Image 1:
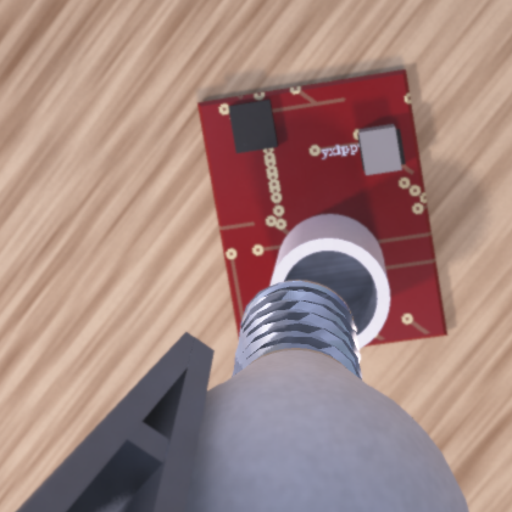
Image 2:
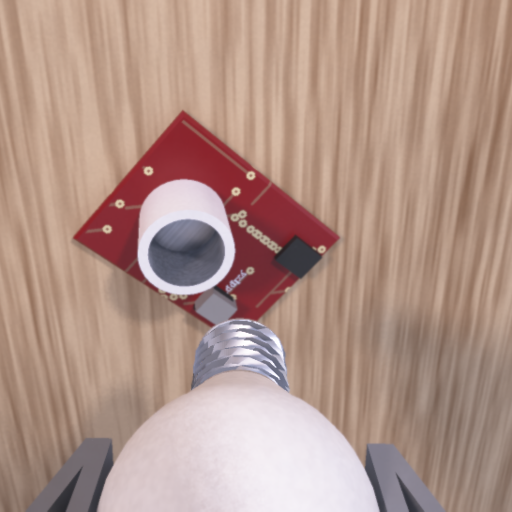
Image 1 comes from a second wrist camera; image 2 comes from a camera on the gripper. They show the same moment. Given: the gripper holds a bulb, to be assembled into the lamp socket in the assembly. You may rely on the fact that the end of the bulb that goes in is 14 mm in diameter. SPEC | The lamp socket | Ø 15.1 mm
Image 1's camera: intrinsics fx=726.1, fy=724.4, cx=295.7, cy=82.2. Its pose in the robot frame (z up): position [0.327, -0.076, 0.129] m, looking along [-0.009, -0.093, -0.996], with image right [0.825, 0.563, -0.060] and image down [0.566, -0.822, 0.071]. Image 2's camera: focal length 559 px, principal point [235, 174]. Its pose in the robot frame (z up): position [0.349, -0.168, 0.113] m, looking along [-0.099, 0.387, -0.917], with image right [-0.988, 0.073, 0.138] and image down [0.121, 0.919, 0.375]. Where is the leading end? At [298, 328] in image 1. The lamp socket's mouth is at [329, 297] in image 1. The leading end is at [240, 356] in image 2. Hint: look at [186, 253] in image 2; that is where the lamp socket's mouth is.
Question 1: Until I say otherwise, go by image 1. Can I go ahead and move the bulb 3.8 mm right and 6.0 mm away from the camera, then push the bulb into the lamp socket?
No. Swing the bulb's tail end 3° left and 11° toward the camera, pivoting on its leading end. Then make that move, and slide it straight in.
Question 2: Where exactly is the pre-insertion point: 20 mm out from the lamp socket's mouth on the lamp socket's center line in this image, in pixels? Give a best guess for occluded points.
[326, 353]
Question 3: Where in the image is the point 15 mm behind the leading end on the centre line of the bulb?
[296, 417]
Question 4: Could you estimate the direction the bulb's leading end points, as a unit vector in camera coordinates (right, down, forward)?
[0.02, -0.26, 0.97]
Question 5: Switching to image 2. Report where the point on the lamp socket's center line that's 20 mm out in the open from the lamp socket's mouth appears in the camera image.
[194, 315]
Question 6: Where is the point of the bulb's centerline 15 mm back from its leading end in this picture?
[239, 423]
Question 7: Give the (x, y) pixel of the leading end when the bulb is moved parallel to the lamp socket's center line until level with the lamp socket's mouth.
[220, 264]
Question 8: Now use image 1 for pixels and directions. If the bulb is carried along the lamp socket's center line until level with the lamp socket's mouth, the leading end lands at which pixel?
[308, 257]
